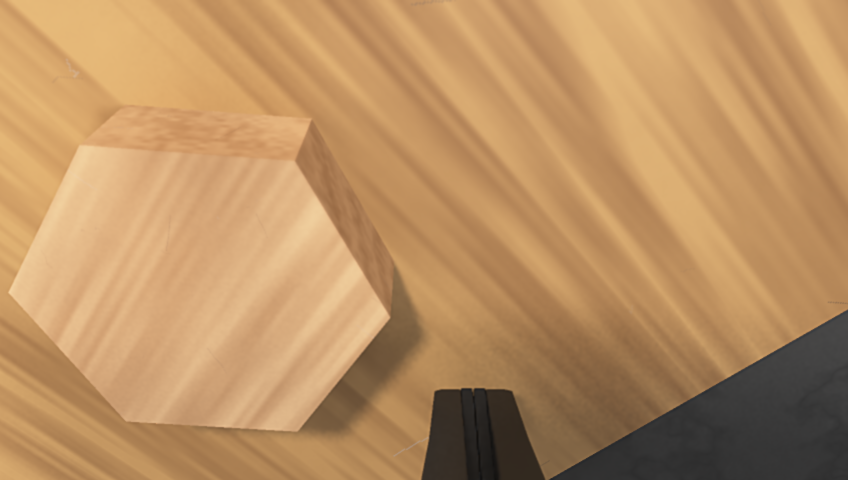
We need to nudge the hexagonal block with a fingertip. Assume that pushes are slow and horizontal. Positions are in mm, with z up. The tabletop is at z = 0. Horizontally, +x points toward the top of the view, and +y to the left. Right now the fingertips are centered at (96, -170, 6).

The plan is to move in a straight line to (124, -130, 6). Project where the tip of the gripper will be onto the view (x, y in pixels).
(262, 288)

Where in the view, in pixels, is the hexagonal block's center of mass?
(215, 275)

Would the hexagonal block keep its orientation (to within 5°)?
Yes
